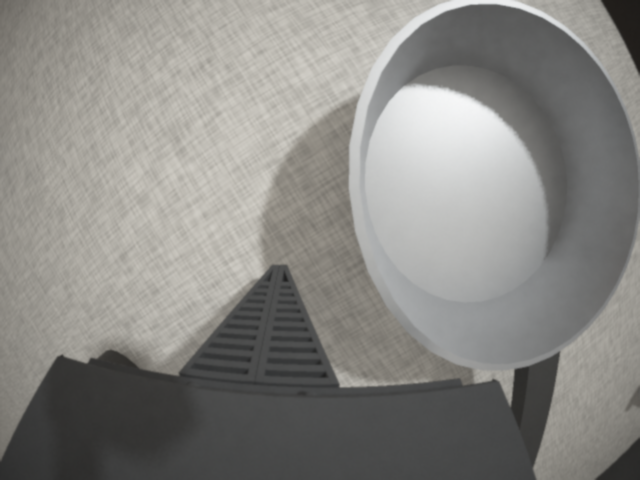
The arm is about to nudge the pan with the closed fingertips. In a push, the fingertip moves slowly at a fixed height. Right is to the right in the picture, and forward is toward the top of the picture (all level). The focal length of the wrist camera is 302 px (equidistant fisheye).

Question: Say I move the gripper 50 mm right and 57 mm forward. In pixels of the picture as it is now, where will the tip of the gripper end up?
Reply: (386, 157)

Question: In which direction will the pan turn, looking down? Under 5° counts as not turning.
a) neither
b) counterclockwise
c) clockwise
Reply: c
